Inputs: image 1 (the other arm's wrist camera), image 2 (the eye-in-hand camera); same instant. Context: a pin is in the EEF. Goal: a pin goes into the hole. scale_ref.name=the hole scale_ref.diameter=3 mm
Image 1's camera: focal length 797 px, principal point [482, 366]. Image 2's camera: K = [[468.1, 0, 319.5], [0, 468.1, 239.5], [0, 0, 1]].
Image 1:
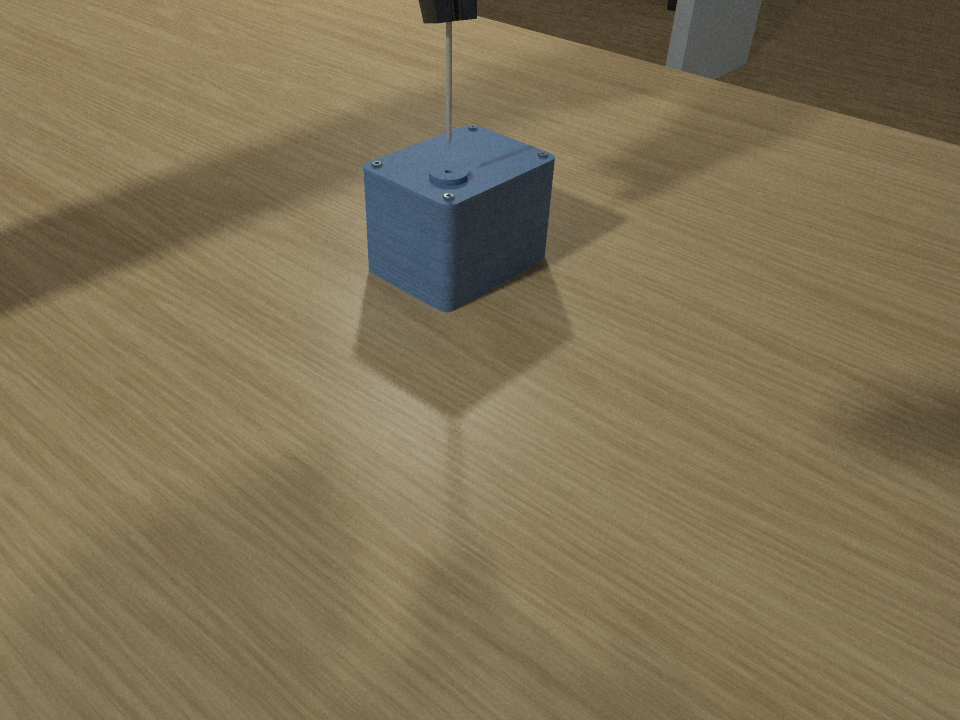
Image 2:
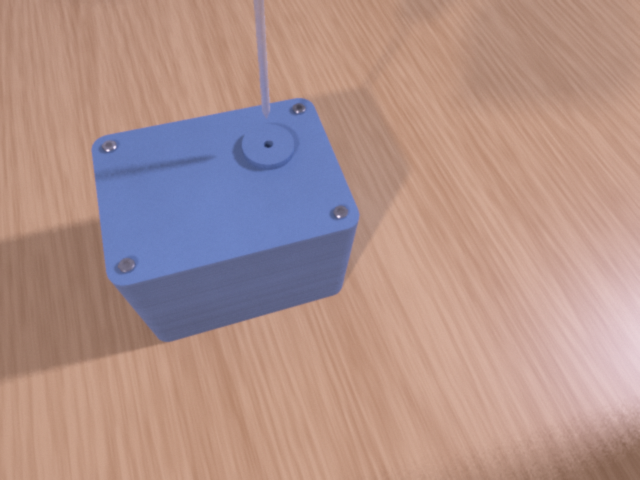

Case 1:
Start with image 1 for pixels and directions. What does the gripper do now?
It's lined up and straight, so slide it straight in.
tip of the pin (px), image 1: [448, 145]
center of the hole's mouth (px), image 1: [448, 171]
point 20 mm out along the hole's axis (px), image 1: [449, 124]
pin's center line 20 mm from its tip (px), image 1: [448, 96]
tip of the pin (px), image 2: [266, 118]
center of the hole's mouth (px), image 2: [268, 143]
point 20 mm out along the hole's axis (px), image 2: [265, 95]
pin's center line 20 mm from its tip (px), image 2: [262, 64]
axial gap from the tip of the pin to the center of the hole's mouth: 11.1 mm
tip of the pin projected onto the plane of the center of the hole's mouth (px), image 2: [268, 143]
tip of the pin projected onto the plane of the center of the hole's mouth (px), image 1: [448, 171]

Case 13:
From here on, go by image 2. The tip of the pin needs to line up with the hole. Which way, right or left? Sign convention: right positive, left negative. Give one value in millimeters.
0.0
